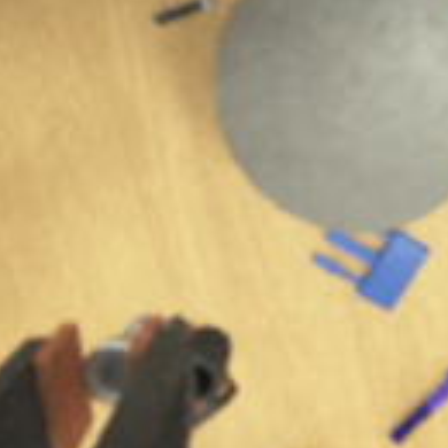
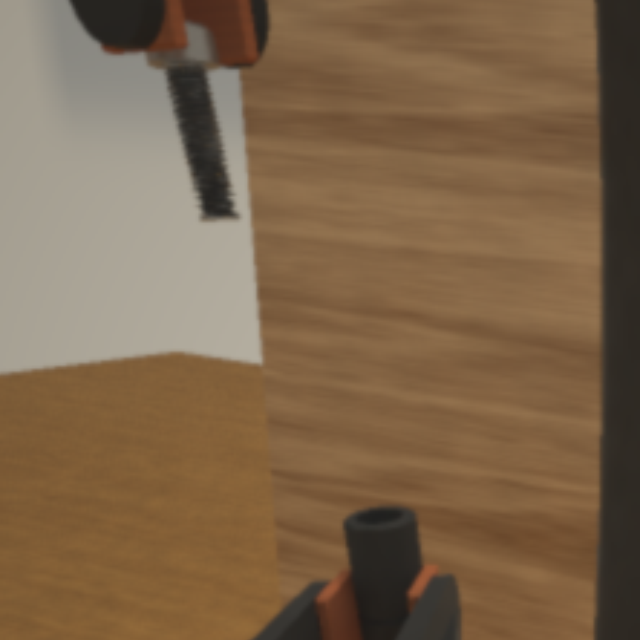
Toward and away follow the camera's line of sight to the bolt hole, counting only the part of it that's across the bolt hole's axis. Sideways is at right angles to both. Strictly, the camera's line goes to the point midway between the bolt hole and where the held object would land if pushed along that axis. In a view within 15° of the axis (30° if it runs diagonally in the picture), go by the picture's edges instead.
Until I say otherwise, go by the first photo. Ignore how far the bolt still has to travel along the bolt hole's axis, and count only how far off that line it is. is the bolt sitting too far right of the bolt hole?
no

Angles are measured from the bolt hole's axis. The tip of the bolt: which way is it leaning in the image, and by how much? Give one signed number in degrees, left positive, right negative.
-2°

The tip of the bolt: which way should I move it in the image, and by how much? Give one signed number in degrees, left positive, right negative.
2°

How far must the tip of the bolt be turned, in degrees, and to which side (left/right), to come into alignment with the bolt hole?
2 degrees, left

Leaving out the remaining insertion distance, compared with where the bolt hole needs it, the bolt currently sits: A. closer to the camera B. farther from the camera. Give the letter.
A
